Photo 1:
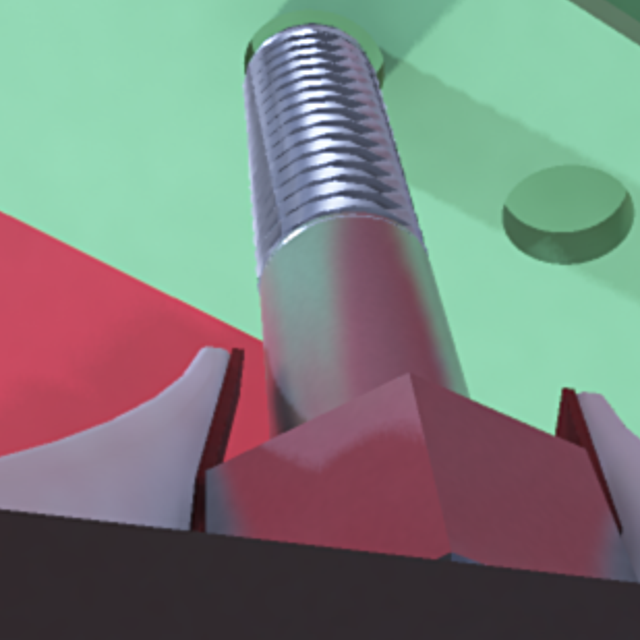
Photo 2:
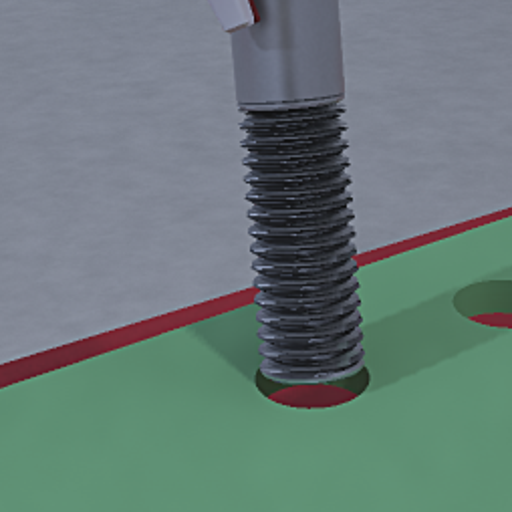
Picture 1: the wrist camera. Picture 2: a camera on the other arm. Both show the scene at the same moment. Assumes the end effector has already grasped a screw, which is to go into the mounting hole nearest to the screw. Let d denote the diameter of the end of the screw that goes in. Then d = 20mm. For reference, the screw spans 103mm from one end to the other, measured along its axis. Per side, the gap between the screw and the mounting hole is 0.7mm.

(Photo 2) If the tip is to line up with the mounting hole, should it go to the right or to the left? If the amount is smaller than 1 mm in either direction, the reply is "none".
none

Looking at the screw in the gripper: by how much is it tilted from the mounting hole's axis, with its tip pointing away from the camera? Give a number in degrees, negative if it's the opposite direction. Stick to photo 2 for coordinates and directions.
-13

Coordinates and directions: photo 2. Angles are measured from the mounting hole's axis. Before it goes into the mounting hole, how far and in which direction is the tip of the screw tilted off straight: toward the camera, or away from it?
13° toward the camera

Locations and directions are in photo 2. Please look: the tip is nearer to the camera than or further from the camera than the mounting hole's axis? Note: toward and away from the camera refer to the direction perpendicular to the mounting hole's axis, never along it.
nearer

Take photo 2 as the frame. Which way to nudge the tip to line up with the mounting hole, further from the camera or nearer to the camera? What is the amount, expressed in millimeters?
0.7 mm further

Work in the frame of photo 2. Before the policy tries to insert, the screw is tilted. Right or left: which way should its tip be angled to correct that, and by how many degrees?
Left, 3 degrees

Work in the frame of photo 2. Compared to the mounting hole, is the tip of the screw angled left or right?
Right.

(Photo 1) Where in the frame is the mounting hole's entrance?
(314, 69)

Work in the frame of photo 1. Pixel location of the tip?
(309, 80)

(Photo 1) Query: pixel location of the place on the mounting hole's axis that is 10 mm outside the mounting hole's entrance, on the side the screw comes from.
(307, 109)

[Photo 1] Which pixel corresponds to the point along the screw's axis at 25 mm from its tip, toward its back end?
(325, 168)

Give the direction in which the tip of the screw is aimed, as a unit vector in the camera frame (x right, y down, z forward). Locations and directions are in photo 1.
[-0.14, -0.41, 0.90]

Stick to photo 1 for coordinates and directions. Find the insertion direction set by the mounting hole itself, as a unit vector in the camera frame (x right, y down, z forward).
[0.05, -0.53, 0.85]

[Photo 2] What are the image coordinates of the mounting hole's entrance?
(312, 377)

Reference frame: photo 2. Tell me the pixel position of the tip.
(312, 369)

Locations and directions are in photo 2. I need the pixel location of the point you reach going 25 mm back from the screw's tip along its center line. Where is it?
(302, 237)

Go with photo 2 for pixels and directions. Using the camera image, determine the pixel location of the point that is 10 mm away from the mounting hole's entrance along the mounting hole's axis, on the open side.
(310, 330)

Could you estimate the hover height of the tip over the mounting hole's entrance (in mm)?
2.2

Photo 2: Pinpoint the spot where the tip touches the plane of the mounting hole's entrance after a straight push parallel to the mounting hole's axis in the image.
(313, 379)

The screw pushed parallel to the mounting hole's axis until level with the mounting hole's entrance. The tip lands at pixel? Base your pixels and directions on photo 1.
(310, 72)

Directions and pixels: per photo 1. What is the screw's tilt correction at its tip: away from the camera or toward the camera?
The tip needs 9° toward the camera.

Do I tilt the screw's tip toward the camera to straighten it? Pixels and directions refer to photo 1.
Yes.
